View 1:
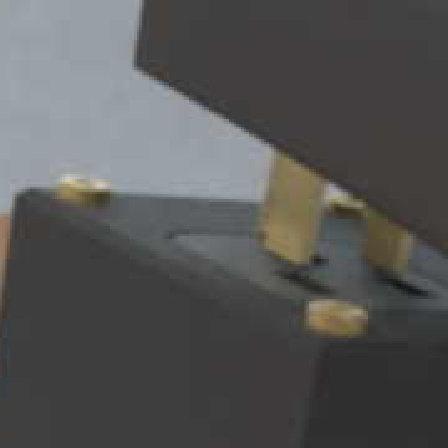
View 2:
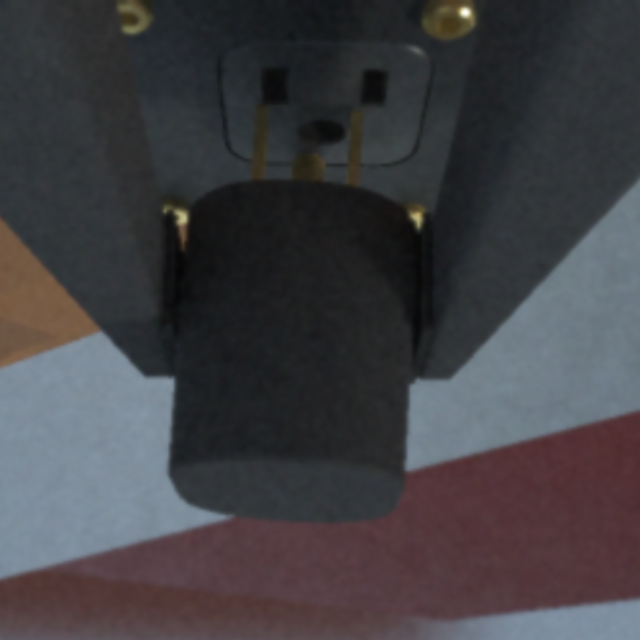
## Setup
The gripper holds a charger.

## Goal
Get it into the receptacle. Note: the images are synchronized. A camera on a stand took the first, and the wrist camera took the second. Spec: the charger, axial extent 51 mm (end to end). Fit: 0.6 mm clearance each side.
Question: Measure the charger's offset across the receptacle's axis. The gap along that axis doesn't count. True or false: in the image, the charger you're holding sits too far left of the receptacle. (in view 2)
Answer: True

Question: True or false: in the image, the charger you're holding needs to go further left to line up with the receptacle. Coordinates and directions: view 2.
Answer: False

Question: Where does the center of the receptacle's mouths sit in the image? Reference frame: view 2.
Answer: (323, 109)

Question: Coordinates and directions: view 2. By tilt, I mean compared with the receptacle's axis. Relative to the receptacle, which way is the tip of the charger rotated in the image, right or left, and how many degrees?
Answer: Right, 2 degrees

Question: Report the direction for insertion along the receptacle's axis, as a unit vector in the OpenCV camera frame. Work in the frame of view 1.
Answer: [-0.18, 0.92, 0.34]

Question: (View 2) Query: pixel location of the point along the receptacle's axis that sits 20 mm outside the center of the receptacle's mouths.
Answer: (320, 252)

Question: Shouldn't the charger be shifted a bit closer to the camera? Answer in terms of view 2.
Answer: Yes

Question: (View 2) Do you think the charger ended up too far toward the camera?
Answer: No

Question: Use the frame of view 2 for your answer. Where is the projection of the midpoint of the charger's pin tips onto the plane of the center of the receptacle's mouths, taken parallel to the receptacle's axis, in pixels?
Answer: (309, 135)

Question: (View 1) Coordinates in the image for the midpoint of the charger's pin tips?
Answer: (307, 252)

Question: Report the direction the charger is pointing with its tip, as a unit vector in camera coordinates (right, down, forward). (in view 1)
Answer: [-0.20, 0.93, 0.31]

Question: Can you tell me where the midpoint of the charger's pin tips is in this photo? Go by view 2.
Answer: (308, 138)

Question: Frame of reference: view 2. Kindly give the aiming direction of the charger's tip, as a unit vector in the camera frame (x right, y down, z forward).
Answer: [0.06, -0.99, 0.11]

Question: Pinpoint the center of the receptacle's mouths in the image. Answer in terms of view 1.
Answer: (328, 271)

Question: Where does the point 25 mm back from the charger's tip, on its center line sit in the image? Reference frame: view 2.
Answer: (297, 311)

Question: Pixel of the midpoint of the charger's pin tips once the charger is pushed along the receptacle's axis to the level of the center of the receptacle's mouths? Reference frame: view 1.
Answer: (306, 255)

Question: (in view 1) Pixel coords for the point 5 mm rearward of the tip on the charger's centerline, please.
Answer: (317, 206)
